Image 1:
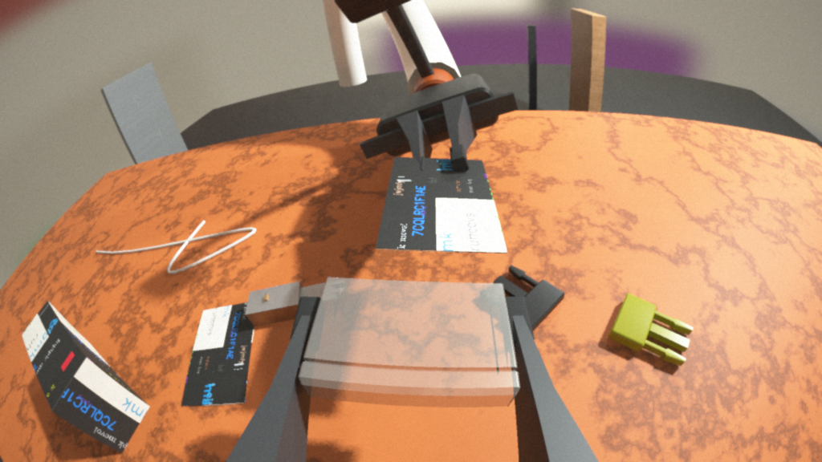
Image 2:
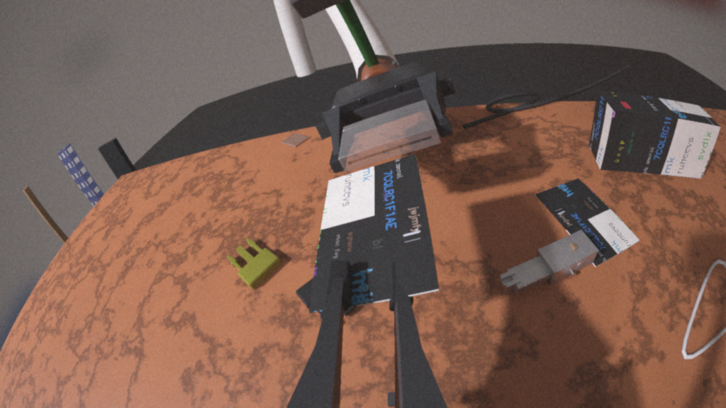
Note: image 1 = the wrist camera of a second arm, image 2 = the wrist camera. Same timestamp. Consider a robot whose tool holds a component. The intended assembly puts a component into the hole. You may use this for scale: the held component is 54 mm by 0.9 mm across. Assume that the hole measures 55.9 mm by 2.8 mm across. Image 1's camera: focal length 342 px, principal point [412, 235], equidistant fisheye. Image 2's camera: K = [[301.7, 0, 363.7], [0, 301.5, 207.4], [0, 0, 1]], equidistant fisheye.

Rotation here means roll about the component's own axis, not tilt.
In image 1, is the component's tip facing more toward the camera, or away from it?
toward

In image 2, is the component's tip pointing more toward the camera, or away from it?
away

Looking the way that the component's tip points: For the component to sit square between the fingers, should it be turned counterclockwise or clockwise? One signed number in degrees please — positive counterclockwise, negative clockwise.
-21.9

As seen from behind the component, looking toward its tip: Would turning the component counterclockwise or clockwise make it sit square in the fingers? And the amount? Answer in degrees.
clockwise, 21.9°

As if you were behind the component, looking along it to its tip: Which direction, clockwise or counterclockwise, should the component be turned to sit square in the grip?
clockwise

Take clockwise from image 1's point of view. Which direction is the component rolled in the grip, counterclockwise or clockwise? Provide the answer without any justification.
clockwise
